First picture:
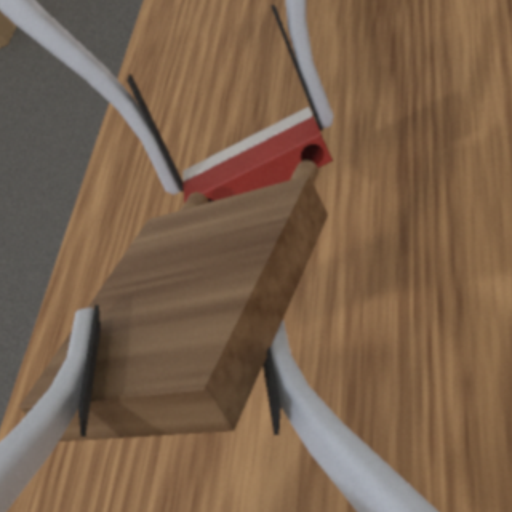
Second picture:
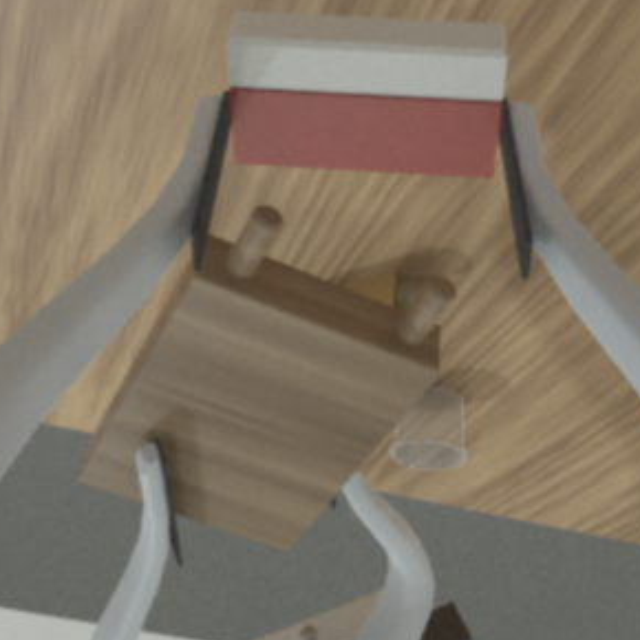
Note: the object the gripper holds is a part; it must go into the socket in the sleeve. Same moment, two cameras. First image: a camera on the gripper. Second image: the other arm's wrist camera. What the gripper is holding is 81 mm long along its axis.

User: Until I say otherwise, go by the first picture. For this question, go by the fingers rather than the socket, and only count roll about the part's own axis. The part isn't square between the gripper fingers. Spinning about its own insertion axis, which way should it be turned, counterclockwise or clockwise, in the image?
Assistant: clockwise
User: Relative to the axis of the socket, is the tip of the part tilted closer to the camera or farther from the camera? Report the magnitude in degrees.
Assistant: 6 degrees closer
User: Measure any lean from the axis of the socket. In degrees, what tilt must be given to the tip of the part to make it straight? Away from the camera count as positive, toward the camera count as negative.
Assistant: +6°
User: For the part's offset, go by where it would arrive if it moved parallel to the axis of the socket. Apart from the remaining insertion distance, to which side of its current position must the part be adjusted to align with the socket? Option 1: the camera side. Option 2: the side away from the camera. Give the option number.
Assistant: 2
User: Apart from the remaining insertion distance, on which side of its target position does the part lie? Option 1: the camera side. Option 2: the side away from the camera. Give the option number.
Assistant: 1
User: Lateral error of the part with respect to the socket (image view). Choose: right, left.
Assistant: Left
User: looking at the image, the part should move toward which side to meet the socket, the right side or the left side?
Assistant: the right side
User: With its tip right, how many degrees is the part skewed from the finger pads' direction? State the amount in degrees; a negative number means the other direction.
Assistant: 22
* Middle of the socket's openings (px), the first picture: (257, 182)
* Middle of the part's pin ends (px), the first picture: (251, 185)
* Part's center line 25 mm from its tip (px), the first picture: (218, 243)
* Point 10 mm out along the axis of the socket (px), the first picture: (261, 196)
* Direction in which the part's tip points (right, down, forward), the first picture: [0.39, -0.66, 0.65]
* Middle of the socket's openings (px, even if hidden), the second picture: (364, 155)
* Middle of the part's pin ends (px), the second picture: (359, 251)
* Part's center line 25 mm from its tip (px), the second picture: (298, 339)
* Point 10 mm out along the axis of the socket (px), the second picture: (364, 201)
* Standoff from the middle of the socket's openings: 15.3 mm
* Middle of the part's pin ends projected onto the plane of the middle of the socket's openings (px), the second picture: (360, 181)
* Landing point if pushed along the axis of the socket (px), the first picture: (246, 163)
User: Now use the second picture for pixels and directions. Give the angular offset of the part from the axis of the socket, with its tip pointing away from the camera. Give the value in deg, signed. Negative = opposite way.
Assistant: -2
